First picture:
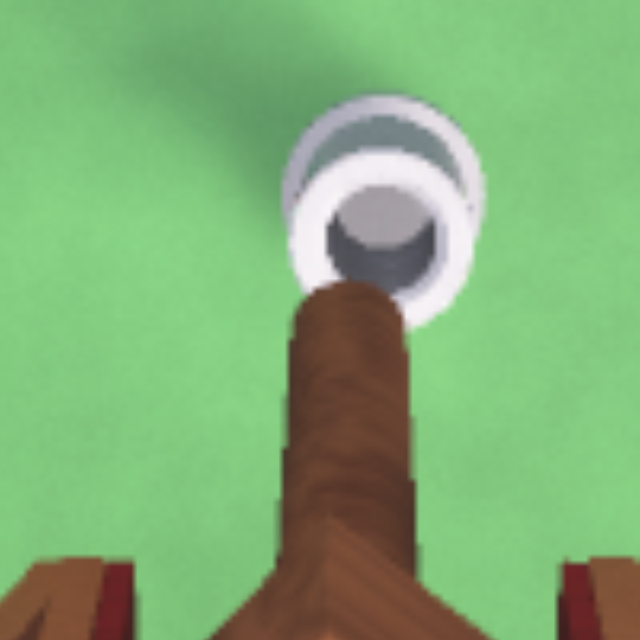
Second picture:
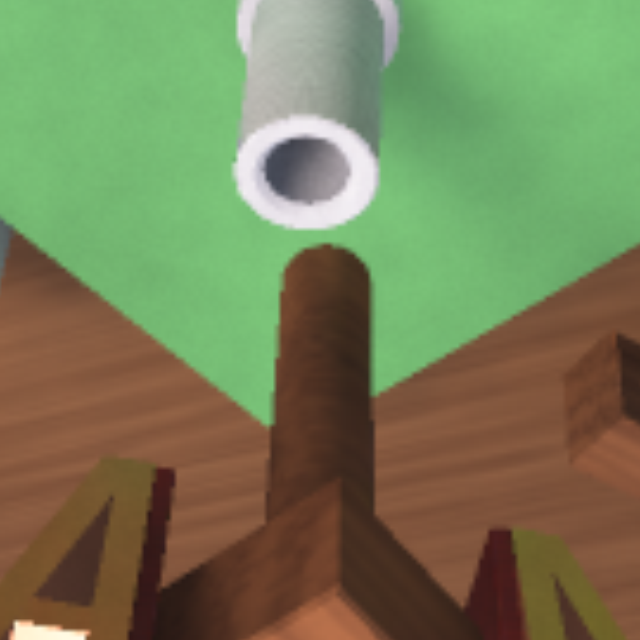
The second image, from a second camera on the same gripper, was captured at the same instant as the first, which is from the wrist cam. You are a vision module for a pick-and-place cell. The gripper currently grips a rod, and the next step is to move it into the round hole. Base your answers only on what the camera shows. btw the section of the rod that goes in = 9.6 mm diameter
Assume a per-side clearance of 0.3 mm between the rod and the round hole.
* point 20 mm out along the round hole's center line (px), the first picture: (379, 279)

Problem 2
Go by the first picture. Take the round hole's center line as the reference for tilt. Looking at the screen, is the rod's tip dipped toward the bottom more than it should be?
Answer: No

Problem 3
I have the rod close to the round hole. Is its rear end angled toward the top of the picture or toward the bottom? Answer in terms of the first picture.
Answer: Bottom
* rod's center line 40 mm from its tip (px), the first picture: (347, 588)

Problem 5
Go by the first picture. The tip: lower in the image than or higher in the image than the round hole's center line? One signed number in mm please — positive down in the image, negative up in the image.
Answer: +4.2

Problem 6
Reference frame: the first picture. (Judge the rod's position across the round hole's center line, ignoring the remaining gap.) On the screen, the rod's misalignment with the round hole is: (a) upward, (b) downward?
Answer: (b) downward
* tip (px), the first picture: (348, 333)
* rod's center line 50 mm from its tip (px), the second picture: (318, 576)
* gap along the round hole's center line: 22.1 mm
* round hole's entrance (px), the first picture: (381, 241)
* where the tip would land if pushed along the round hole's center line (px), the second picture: (334, 153)
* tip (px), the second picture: (326, 284)
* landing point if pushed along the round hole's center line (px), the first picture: (353, 287)
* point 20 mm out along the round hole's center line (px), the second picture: (297, 294)
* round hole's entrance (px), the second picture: (306, 177)

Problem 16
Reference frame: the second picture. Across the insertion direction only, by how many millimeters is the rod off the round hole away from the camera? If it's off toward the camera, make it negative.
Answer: -3.8 mm

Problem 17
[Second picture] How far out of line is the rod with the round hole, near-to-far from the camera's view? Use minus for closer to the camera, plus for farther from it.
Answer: -3.8 mm

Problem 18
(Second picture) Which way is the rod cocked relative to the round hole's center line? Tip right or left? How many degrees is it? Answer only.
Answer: left, 1 deg
